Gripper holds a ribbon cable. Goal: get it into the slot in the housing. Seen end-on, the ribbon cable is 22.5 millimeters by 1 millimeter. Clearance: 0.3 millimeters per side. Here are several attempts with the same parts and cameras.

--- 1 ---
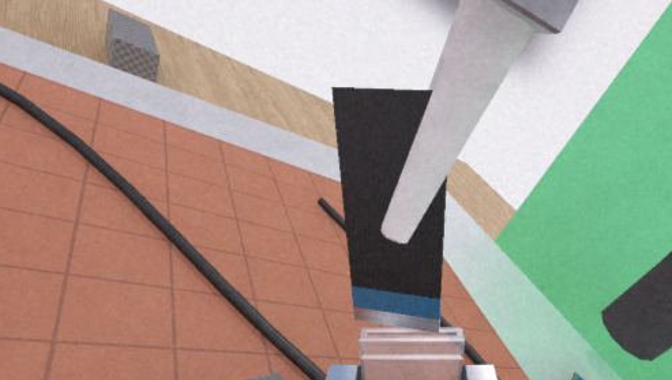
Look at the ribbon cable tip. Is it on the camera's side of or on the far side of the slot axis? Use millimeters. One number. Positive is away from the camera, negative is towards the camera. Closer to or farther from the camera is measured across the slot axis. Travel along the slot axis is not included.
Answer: 1
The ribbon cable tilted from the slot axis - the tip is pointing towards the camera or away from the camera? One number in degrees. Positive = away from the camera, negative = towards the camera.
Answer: 0
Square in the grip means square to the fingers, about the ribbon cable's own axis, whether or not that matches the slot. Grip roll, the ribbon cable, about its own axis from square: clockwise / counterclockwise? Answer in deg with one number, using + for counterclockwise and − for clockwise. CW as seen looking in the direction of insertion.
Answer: -15
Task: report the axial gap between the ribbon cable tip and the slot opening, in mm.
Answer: 2 mm

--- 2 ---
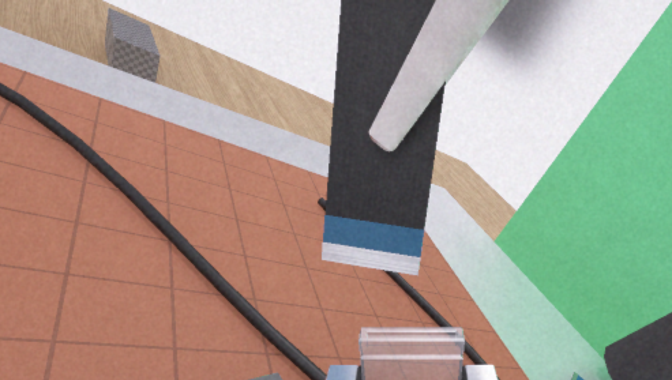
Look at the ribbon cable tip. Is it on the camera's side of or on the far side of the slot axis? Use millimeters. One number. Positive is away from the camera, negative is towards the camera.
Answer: -1
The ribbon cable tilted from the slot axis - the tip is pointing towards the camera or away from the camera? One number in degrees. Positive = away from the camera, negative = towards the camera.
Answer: -19
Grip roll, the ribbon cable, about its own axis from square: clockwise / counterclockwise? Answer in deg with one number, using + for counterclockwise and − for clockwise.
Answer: -1
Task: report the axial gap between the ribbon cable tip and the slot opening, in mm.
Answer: 20 mm

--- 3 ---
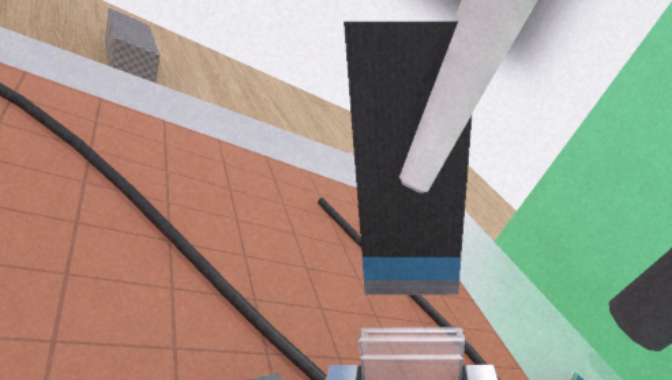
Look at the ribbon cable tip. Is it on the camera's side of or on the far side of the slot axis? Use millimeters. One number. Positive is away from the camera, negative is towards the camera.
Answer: 0
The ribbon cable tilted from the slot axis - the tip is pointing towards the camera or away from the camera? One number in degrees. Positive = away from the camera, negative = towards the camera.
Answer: 0
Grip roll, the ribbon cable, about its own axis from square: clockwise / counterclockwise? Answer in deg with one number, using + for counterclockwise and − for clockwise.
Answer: 0
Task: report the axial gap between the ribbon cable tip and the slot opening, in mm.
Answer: 12 mm

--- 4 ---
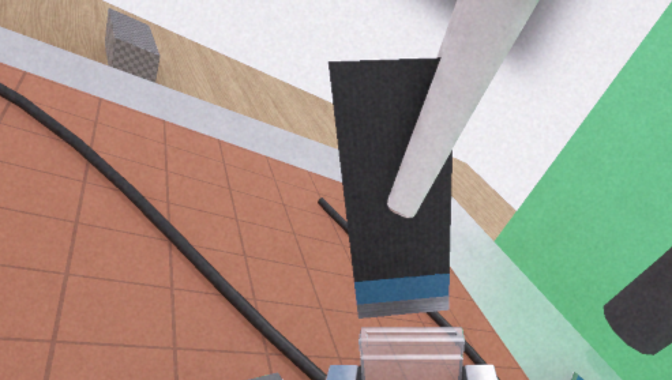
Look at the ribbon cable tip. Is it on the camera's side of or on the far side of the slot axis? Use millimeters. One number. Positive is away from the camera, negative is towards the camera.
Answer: -1
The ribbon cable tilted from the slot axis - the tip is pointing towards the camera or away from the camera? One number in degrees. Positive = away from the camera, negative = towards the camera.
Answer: -2
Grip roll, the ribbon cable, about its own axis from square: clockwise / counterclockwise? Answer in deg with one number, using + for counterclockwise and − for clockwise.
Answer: 8
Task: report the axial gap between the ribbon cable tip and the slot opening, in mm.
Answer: 7 mm

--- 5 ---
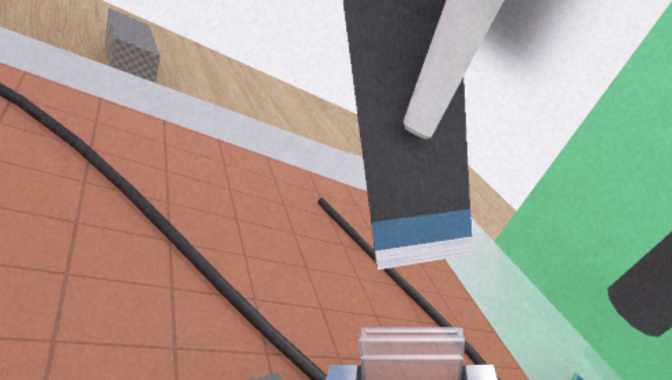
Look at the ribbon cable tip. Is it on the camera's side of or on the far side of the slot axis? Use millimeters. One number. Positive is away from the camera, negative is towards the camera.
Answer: -2
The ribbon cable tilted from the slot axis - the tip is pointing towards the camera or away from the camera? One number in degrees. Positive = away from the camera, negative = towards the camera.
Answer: -16
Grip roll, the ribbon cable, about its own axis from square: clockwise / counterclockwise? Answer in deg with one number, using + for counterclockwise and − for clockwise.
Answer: 20
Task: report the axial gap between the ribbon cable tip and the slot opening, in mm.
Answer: 22 mm

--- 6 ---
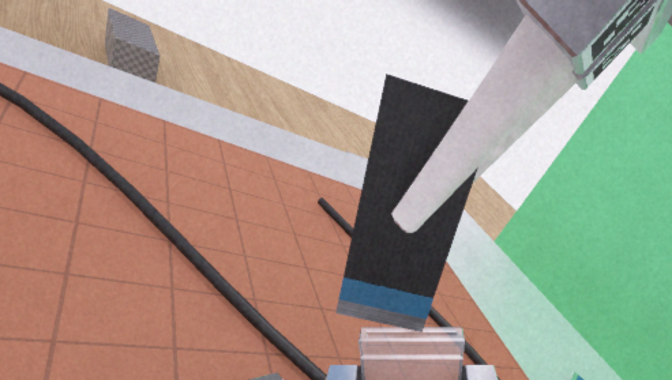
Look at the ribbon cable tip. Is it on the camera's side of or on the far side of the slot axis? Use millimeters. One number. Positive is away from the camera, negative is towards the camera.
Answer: 1
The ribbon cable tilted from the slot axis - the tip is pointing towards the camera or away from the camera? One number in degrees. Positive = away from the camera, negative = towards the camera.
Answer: -5
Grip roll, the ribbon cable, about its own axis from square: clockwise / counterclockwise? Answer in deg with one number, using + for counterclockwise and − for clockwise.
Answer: 26
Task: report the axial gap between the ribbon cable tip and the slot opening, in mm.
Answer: 3 mm

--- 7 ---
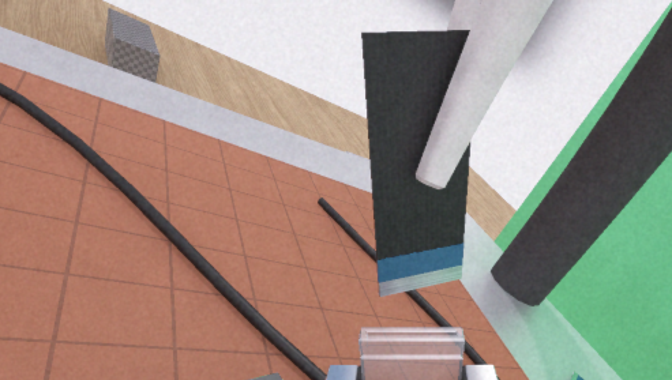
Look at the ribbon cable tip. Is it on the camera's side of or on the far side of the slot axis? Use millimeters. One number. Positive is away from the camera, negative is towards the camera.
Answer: 6
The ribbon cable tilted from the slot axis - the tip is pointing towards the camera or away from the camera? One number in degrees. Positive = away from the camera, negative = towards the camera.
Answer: 1
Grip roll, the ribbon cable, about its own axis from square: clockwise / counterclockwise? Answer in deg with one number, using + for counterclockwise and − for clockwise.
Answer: 0
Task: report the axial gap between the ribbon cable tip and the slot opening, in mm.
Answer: 11 mm

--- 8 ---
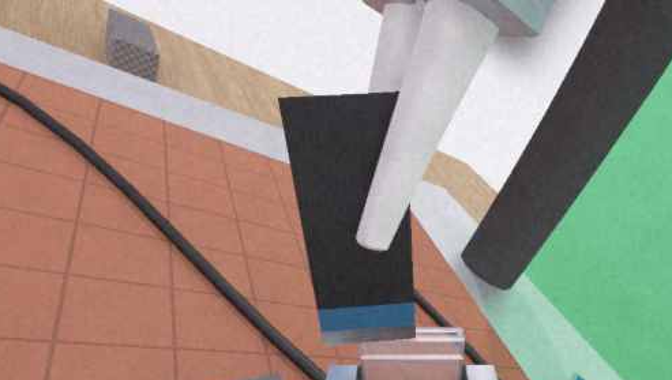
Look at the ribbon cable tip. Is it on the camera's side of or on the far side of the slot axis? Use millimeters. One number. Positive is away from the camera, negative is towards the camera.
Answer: -5
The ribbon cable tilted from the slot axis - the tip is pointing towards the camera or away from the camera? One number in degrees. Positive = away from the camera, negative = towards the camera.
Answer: -4
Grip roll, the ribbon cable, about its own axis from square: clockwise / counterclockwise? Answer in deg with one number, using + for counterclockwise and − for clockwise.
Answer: -24
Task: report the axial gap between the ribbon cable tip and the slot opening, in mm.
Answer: 2 mm
